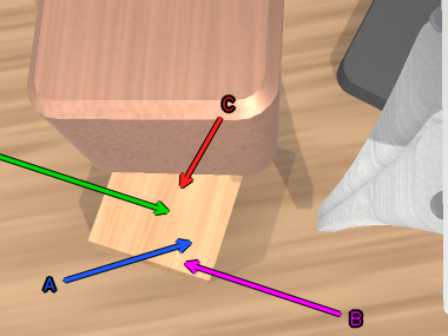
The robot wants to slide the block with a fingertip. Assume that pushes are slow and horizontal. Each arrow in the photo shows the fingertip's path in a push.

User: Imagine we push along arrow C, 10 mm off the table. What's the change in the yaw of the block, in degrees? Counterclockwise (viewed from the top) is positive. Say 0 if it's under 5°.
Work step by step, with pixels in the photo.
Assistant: The push goes from [220, 118] to [182, 185].
In the photo, it goes mostly down.
The center of mass is at [168, 207].
The push's line passes through the center of mass.
Pushing down, through the center of mass, slides it with almost no turn.
Answer: 0
